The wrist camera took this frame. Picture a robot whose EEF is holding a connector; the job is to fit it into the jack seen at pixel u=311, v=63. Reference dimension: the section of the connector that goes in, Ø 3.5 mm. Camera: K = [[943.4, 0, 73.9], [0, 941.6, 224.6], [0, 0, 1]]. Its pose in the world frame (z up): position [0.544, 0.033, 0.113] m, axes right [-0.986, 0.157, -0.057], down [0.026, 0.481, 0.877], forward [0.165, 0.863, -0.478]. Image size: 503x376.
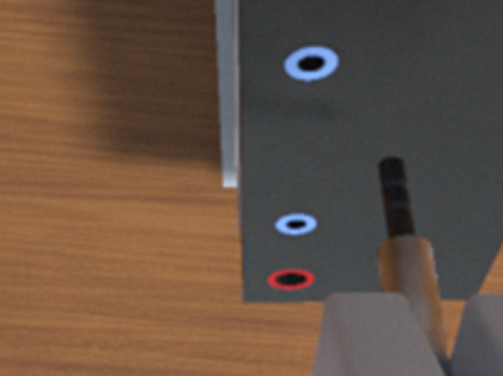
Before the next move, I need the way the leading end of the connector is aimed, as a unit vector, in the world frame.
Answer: [0.01, 0.05, -1.00]

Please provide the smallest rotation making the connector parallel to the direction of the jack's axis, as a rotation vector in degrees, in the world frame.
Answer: [-3, 1, 0]

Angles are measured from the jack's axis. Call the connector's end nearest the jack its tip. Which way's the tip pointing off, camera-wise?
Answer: Away from the camera.

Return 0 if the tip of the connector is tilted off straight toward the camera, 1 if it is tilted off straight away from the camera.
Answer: 1

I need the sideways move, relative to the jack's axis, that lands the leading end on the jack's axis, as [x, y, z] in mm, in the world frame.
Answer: [11.0, -13.1, 0.0]

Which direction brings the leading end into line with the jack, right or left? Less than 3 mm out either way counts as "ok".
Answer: left

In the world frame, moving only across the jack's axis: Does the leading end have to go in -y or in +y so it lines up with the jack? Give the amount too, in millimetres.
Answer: 13 mm -y

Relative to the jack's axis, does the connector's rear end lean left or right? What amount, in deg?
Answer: 1° right

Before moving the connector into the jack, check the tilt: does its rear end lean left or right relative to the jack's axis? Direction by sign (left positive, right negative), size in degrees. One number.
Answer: -1

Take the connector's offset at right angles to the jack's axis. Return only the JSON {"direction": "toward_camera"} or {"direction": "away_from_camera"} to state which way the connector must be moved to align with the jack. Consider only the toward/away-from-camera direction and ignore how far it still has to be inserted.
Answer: {"direction": "toward_camera"}

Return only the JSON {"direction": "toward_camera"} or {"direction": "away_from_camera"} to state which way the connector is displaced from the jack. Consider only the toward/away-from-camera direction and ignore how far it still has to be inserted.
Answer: {"direction": "away_from_camera"}
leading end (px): (390, 161)
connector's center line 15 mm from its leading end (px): (404, 255)
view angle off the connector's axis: 56°
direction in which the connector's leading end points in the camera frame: [0.05, -0.85, 0.52]
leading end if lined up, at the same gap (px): (315, 109)
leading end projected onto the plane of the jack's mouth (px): (385, 117)
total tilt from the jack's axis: 3°
